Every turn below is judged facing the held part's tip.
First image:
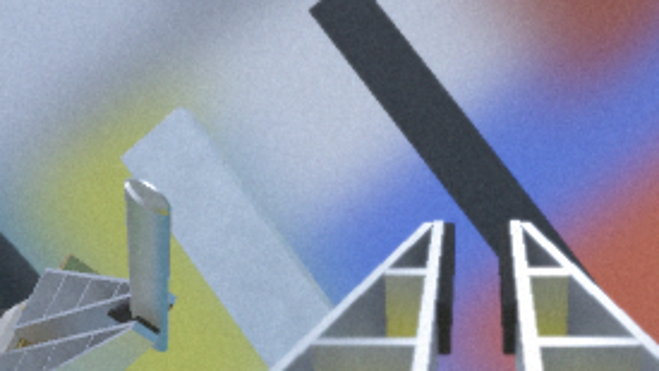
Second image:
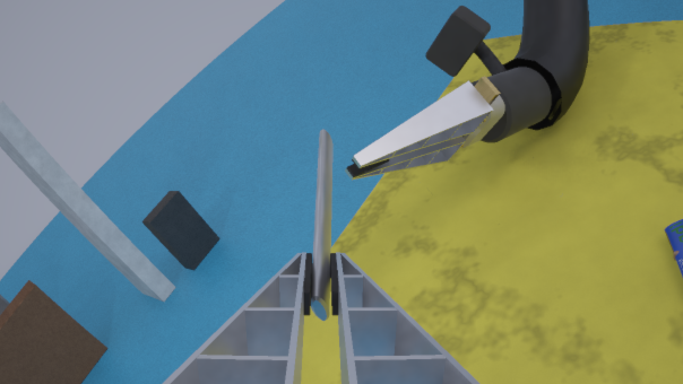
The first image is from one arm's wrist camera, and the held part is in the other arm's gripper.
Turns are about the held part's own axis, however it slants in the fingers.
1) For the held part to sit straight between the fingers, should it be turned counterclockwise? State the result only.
yes
